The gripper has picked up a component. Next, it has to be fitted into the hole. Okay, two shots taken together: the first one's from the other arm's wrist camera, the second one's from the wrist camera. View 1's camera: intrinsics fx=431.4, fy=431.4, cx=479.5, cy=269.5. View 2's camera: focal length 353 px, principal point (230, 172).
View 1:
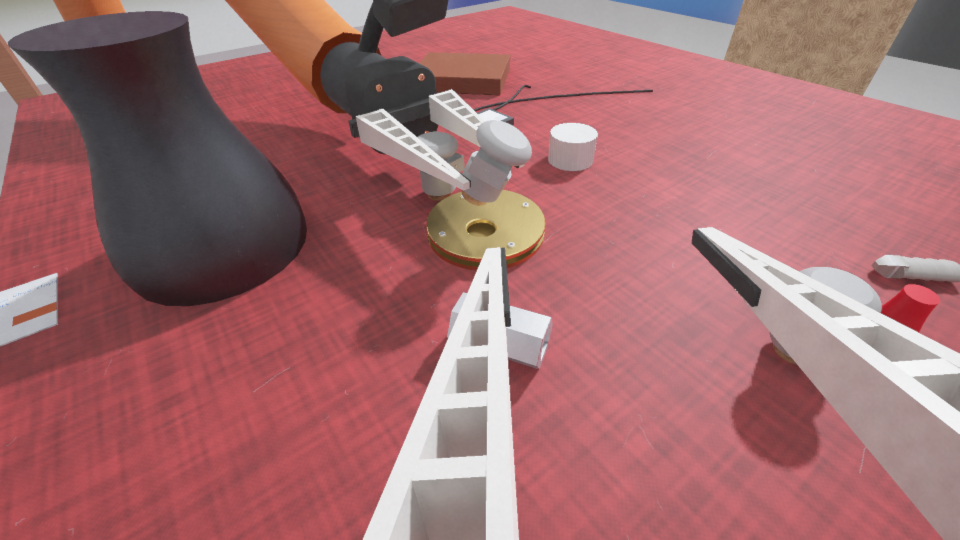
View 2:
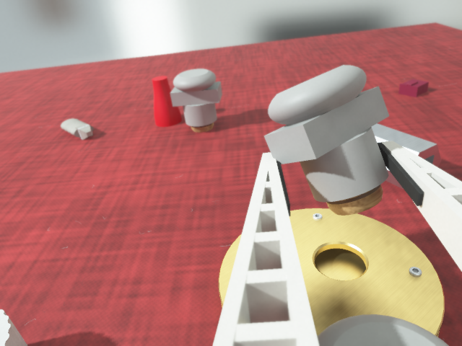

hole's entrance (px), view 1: (481, 227)
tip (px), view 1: (474, 196)
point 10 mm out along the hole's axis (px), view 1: (480, 215)
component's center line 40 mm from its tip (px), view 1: (503, 144)
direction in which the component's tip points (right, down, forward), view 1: [-0.42, 0.61, 0.67]
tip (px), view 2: (357, 204)
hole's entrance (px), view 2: (340, 259)
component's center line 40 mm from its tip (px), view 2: (316, 99)
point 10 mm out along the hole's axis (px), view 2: (341, 240)
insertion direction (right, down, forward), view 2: [0.11, 0.86, 0.50]
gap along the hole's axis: 26.5 mm
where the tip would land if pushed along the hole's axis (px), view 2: (352, 258)
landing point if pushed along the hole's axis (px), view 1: (475, 230)
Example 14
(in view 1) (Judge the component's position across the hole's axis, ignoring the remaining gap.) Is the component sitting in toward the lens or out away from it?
in
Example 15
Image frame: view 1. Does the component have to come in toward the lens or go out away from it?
out
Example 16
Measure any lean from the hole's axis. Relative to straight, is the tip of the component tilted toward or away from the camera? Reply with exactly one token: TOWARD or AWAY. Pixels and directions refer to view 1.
AWAY
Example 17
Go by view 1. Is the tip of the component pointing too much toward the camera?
No
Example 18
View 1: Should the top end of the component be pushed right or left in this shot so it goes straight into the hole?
Left.
